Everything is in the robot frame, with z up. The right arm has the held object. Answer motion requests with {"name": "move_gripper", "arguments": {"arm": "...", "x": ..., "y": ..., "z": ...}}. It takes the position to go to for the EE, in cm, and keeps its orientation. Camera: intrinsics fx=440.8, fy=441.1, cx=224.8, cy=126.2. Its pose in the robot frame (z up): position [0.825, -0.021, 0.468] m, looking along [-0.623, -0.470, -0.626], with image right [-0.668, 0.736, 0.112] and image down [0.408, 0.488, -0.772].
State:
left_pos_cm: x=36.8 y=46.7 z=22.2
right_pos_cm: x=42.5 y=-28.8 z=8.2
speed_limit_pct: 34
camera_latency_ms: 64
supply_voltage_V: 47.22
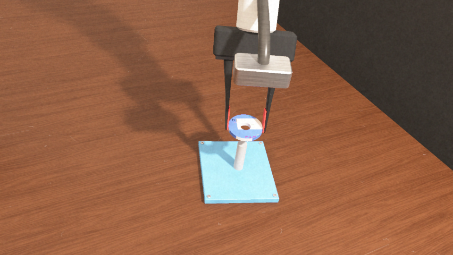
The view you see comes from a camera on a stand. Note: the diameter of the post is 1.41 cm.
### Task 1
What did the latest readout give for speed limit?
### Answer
34%
